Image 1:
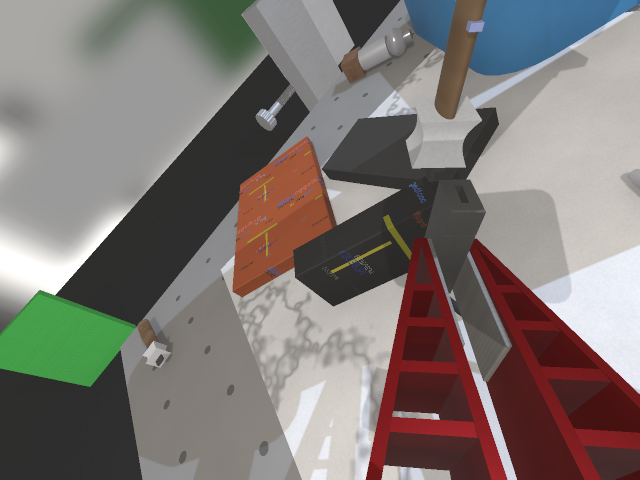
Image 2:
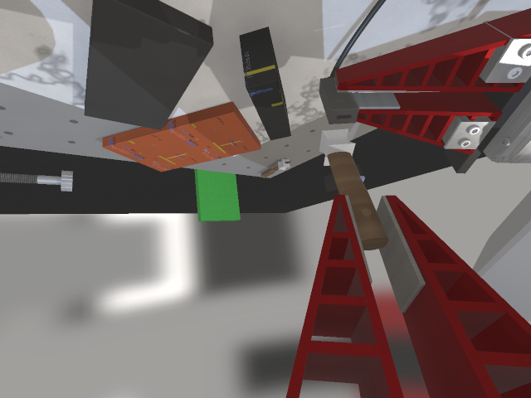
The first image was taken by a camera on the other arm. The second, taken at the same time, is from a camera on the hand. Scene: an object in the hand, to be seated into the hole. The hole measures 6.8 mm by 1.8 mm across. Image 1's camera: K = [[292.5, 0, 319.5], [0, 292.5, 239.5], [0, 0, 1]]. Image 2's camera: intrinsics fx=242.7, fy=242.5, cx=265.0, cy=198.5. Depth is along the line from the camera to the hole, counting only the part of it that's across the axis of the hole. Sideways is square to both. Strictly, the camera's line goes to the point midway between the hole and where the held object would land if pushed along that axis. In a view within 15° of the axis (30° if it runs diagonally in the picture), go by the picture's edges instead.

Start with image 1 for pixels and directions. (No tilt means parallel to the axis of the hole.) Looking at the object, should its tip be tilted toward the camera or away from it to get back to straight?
toward

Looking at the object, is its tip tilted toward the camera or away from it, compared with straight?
away

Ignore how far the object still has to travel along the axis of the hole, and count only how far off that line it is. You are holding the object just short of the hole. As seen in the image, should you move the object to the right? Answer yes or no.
Yes

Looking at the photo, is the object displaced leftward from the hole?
Yes

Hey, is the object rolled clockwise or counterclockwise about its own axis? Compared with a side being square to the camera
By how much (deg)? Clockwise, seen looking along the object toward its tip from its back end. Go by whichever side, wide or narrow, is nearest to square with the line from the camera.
Counterclockwise, 17 degrees

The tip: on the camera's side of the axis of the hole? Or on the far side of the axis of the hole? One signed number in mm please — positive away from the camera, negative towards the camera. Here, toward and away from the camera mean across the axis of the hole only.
2.8

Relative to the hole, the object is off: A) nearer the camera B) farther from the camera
B

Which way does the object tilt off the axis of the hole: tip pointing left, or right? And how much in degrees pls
Left, 1 degree
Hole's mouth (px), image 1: x=461, y=193
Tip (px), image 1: x=428, y=176
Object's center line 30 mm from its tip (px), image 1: x=461, y=38
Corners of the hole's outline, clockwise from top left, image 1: x=454, y=185, x=461, y=185, x=469, y=202, x=461, y=202
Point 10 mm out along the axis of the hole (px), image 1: x=474, y=157
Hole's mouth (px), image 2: x=344, y=116
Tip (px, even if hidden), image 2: x=330, y=132
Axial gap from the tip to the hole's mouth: 1.3 mm
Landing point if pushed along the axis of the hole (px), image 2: x=329, y=130
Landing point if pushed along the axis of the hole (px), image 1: x=427, y=180
